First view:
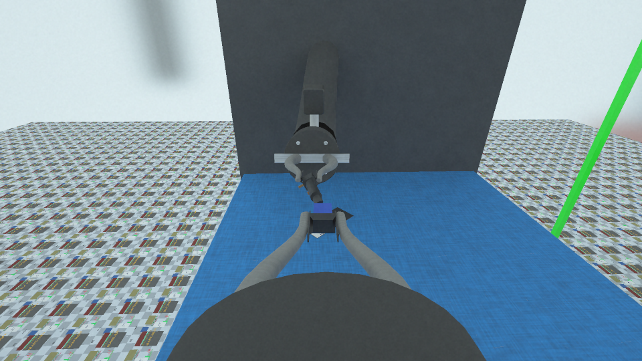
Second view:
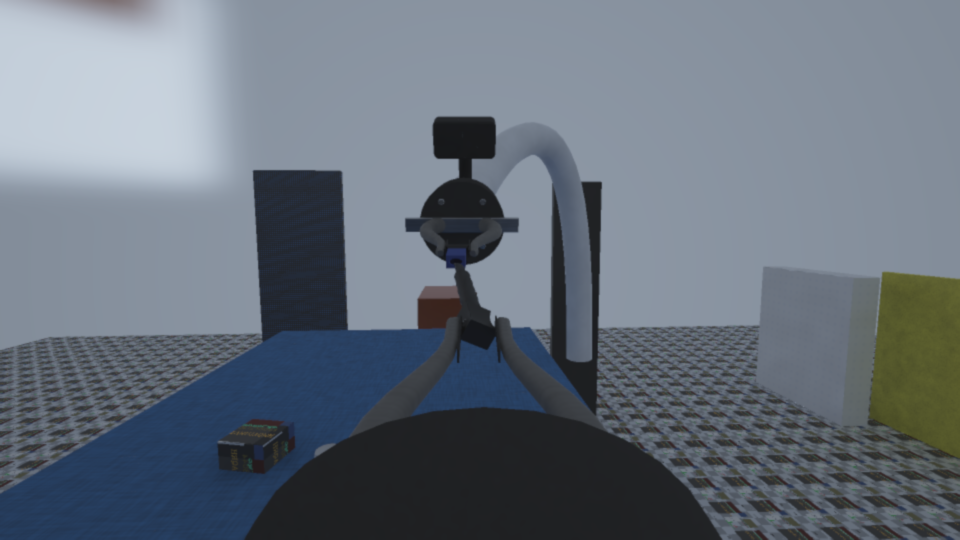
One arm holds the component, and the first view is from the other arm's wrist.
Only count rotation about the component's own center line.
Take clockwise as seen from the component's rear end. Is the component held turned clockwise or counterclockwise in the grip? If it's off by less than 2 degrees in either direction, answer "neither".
clockwise
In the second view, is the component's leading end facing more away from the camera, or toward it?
away
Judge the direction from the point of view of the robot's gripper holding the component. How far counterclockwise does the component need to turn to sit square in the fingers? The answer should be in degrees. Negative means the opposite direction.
28
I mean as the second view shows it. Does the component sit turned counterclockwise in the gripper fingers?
no
